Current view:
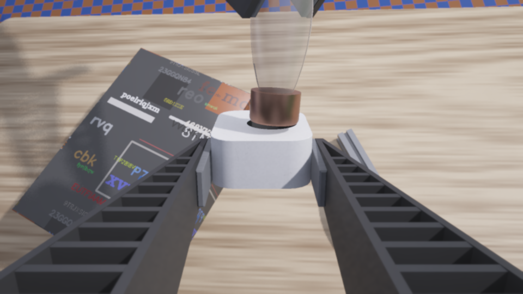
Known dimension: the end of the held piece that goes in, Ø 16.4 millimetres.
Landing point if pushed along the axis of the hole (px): (273, 130)
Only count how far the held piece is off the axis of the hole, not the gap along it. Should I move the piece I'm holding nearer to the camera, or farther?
I should move it farther.
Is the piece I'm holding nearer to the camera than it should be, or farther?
It's nearer than it should be.
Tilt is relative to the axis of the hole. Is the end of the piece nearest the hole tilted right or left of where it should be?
left
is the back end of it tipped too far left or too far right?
right
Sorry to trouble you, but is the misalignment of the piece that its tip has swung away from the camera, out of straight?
No
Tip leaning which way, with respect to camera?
Toward the camera.
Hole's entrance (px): (271, 123)
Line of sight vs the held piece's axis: 78 degrees
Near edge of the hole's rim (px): (271, 129)
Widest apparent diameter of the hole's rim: 50 px
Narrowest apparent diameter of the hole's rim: 12 px
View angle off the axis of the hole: 76 degrees
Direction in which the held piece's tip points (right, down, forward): [-0.06, 0.96, 0.27]
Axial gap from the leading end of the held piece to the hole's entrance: 3.2 mm
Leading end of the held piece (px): (273, 120)
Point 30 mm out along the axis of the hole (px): (272, 35)
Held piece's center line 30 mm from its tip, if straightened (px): (274, 26)
